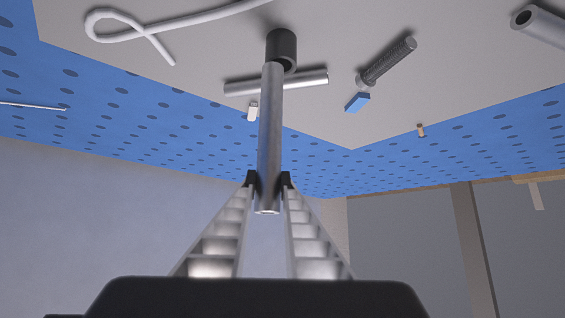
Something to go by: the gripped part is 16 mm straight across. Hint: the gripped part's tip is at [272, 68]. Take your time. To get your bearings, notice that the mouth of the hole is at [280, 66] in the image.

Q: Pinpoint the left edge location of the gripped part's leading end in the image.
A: [262, 68]
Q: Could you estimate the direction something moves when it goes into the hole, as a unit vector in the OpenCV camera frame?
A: [0.02, -0.95, 0.31]
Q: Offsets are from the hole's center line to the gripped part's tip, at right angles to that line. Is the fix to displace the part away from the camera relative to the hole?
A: Yes
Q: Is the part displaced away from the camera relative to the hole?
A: No
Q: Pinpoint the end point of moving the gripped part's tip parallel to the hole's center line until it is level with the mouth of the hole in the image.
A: [273, 58]
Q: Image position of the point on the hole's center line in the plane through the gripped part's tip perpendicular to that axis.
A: [280, 77]
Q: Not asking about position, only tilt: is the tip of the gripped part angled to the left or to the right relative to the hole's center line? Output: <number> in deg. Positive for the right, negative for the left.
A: 0
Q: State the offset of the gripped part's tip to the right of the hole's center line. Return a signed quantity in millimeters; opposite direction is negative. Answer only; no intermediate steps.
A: -5.8
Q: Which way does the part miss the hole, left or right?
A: left
